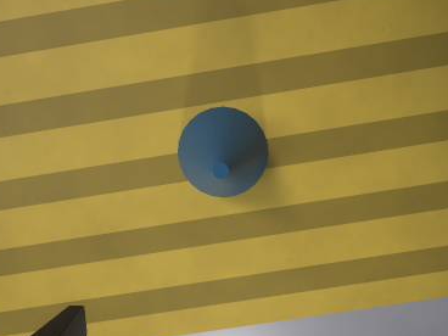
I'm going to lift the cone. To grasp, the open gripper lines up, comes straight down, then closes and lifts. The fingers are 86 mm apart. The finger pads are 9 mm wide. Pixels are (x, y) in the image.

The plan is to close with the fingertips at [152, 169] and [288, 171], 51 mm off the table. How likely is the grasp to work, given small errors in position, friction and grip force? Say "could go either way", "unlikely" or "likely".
likely
